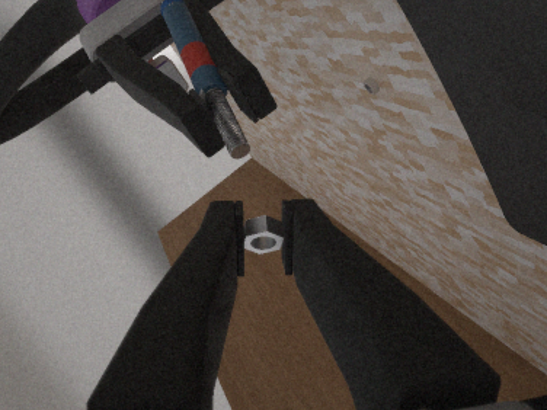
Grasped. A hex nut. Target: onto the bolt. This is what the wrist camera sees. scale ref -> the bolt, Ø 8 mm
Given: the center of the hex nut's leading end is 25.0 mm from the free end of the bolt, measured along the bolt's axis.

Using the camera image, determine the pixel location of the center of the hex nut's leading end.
(262, 226)
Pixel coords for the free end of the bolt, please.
(240, 151)
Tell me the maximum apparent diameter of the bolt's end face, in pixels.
21 px
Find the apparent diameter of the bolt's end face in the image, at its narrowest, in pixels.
13 px
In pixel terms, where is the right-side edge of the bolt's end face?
(250, 147)
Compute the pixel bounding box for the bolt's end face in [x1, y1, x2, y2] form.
[230, 144, 250, 159]
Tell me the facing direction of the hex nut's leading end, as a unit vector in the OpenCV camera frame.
[-0.03, -0.74, 0.68]
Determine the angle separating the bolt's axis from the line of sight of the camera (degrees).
51°
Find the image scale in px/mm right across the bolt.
2.8
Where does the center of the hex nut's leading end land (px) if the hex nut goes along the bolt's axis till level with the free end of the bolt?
(238, 173)
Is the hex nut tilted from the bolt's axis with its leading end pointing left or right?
Right
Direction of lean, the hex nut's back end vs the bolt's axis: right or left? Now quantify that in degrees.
Left, 17°
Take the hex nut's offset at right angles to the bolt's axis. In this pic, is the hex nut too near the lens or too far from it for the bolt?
Too far
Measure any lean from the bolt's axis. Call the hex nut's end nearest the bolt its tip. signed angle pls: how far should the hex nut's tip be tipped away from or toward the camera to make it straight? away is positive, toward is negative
-5°
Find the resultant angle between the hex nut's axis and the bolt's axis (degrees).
18°
